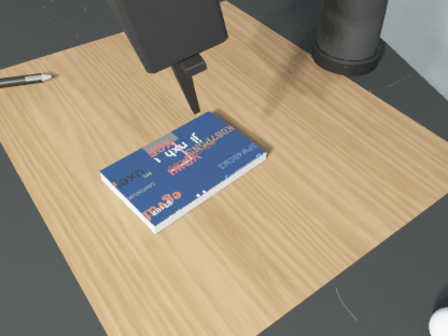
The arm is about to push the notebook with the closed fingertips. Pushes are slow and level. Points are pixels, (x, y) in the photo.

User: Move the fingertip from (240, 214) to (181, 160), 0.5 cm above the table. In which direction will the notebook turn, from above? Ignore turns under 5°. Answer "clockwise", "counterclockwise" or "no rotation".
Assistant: no rotation
